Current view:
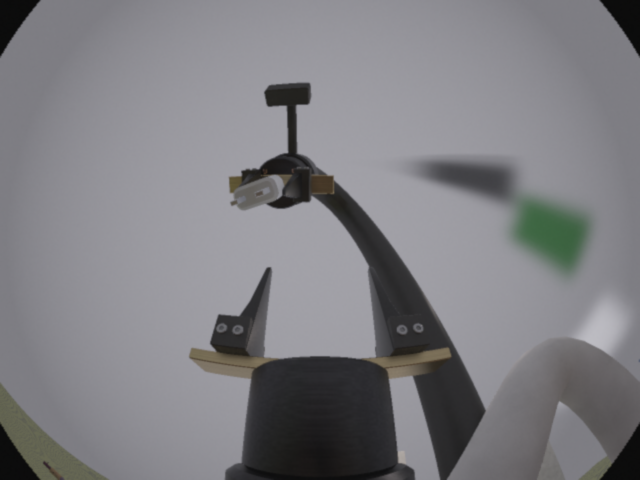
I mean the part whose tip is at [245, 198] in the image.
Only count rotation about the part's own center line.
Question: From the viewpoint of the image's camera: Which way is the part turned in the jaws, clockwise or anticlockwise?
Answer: anticlockwise
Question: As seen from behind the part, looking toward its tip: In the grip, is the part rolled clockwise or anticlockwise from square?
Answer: clockwise
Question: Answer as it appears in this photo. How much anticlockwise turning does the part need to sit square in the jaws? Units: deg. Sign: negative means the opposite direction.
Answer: -18
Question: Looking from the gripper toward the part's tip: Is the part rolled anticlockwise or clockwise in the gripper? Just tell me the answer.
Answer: clockwise
